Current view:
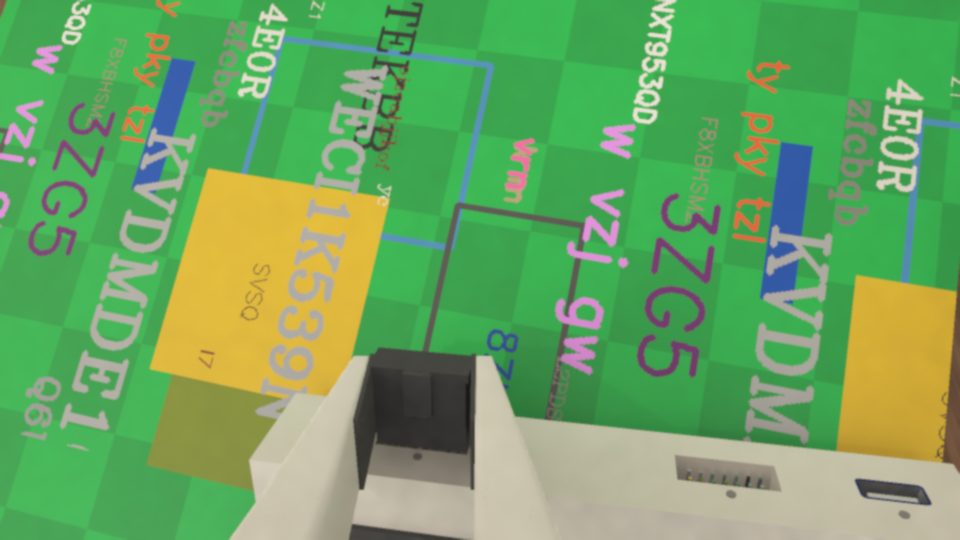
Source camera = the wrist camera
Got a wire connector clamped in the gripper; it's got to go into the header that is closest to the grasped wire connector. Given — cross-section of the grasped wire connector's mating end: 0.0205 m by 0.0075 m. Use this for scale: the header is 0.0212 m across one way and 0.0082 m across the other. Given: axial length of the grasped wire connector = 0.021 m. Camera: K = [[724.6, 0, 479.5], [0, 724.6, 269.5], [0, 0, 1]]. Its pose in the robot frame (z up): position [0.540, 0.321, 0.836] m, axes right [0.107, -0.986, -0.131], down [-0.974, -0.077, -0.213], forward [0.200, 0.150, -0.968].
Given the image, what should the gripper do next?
It's lined up and straight, so guide it straight in.
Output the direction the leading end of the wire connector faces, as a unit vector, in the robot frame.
[-0.80, -0.01, -0.60]
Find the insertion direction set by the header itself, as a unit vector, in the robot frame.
[-0.80, 0.00, -0.60]
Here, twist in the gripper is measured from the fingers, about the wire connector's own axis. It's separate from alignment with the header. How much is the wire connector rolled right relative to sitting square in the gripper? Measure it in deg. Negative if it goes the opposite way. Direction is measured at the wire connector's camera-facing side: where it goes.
-10
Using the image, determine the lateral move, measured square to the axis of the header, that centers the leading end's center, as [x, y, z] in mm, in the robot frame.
[0.2, 0.1, -0.2]
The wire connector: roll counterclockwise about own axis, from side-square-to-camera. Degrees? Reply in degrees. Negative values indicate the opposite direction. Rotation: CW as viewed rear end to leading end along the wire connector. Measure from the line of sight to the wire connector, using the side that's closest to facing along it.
-15
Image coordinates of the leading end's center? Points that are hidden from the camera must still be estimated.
(425, 438)
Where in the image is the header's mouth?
(424, 438)
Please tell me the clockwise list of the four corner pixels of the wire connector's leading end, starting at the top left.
(386, 423), (472, 432), (466, 453), (377, 443)
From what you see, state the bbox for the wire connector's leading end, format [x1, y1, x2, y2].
[377, 423, 472, 453]
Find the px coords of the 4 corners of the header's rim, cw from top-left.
(385, 422), (473, 432), (466, 454), (374, 444)
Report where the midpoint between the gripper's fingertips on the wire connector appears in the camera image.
(424, 385)
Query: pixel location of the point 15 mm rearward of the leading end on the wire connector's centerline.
(422, 382)
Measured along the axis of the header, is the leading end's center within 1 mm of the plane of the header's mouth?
Yes
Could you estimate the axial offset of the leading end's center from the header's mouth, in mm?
0.2
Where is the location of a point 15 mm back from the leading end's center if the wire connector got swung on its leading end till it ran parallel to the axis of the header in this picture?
(423, 382)
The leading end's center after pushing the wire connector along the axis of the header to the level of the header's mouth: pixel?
(425, 438)
